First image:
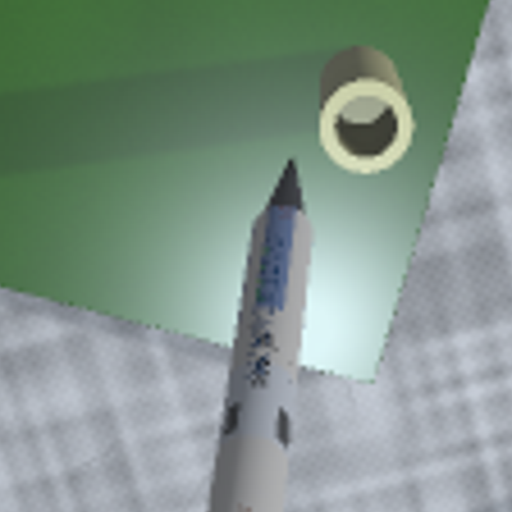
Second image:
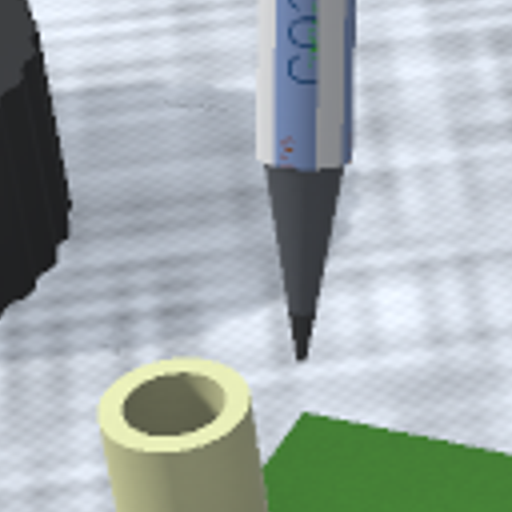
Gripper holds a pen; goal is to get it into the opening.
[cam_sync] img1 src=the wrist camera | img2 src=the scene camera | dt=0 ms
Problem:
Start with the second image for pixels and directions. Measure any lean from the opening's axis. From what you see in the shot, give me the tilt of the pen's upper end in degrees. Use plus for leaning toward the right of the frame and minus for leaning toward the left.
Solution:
9°
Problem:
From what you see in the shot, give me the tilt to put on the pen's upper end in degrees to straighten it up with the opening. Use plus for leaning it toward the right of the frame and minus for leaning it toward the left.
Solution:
-9°
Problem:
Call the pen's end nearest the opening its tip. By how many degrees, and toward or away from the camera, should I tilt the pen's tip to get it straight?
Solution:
19 degrees, away from the camera.
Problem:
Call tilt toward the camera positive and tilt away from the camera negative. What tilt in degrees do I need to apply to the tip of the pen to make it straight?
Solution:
-19°
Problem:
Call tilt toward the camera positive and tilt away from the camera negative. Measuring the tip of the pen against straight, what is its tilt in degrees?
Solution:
+19°
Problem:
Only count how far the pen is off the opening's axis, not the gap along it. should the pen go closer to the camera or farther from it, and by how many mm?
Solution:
closer to the camera, 1.2 mm
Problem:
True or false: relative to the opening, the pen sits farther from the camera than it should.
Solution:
True
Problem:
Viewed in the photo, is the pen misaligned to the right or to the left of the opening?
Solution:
Right
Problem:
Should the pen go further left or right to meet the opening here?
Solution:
left
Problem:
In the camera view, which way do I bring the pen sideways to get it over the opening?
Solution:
To the left
